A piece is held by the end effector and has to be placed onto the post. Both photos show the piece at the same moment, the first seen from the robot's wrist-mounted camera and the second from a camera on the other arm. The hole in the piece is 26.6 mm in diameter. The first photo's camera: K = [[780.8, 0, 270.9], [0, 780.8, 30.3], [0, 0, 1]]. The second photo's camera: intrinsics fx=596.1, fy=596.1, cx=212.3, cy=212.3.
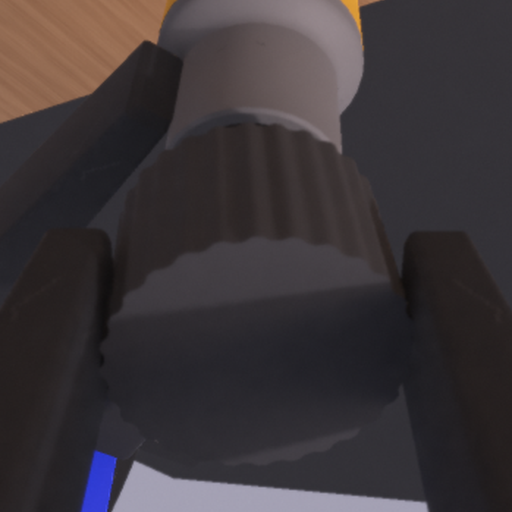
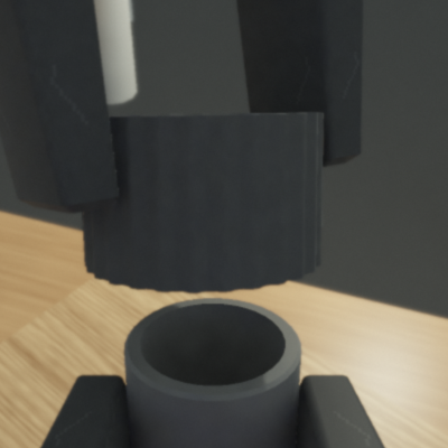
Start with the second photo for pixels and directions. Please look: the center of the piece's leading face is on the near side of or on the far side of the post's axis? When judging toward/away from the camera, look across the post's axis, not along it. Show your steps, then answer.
The second photo: leading end at (203, 258), post at (212, 340)
The first photo: leading end at (249, 232), post at (252, 177)
Let g be the gap along the axis, d the offset away from the second photo's camera, and s the offset to the right in the second photo
s ≈ -1.3 mm
In the second photo it looks 11.1 mm out along the axis: 0.83 g + 0.55 d = 11.1
In the first photo it looks 6.6 mm out along the axis: 0.73 g - 0.59 d + 0.36 s = 6.6
Solving: g = 11.7 mm, d = 2.5 mm
Answer: far side

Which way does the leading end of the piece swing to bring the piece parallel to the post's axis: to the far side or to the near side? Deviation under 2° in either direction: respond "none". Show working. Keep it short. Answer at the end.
Leading end at (203, 258)
10 mm back along its center line: (201, 186)
If it were straight, that would be at (202, 190)
The difference has a component of 4.9 px to the far side
At about 2.44 px/mm, that's 4.9 / 2.44 = 2.0 mm
Its tail end leans asin(2.0 / 10) = 12° that way, so its leading end points to the near side
Answer: far side

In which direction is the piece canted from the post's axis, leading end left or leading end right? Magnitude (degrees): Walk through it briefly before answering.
Leading end at (203, 258)
10 mm back along its center line: (201, 186)
If it were straight, that would be at (202, 190)
The difference has a component of 1.0 px left
At about 7.45 px/mm, that's 1.0 / 7.45 = 0.1 mm
Its tail end leans asin(0.1 / 10) = 1° that way, so its leading end points right
Answer: right, 1°
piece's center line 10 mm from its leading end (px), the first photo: (254, 291)
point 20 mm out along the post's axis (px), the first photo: (244, 303)
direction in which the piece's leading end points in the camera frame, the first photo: [-0.08, -0.43, 0.90]
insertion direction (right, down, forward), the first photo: [0.03, -0.59, 0.81]
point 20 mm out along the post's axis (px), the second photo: (212, 208)
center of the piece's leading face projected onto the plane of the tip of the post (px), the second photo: (203, 330)
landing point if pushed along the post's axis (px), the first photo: (254, 164)
